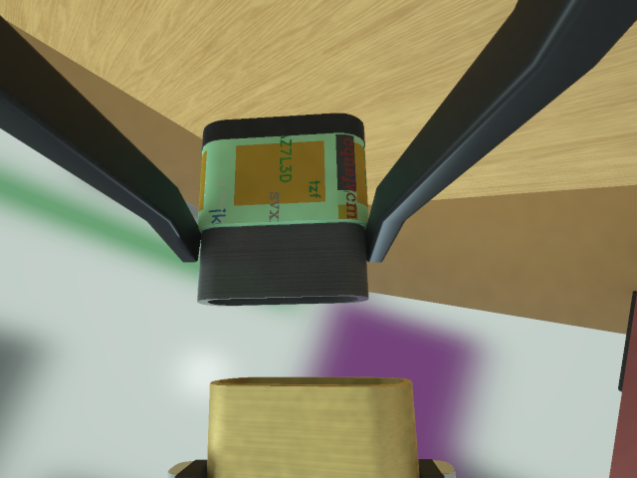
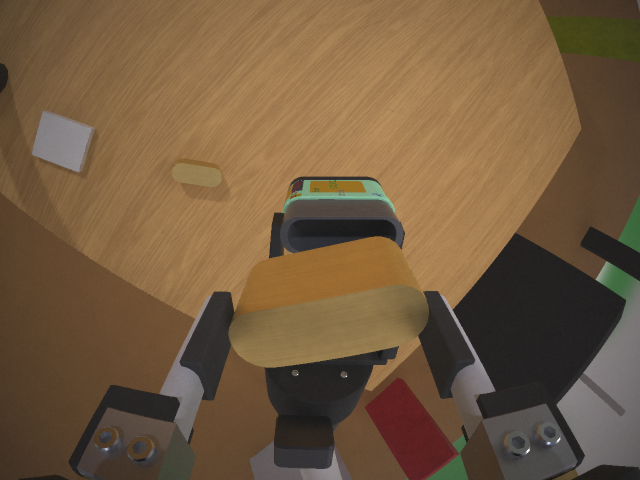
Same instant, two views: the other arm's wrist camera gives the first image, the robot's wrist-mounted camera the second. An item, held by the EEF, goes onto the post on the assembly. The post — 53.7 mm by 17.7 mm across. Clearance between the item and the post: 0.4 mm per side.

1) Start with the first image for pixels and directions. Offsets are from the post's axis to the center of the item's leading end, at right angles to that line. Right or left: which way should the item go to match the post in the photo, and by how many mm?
Left, 7 mm
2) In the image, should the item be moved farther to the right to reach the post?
No
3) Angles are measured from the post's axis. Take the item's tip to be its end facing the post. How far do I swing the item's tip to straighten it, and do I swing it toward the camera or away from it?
3°, away from the camera
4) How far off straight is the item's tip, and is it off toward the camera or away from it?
3°, toward the camera
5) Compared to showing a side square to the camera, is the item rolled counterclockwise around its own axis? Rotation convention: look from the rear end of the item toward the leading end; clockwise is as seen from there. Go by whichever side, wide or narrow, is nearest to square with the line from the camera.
Yes
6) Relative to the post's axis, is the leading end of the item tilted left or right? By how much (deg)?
Left, 1°
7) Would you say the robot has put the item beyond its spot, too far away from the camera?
No
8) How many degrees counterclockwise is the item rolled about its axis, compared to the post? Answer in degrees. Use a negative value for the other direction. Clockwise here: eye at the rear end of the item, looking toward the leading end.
13
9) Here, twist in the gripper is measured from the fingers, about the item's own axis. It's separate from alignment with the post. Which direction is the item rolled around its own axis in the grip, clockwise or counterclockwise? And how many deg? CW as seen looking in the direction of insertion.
Counterclockwise, 13°
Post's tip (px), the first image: x=282, y=301
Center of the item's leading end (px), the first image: x=307, y=380
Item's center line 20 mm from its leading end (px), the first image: x=308, y=457
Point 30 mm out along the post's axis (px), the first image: x=282, y=403
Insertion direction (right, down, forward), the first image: [-0.02, -0.96, 0.28]
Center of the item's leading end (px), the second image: x=325, y=274
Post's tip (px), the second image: x=342, y=236
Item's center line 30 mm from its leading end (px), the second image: x=327, y=327
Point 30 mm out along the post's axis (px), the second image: x=348, y=274
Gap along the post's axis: 23 mm
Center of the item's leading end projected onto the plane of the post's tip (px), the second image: x=324, y=245
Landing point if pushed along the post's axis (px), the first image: x=306, y=298
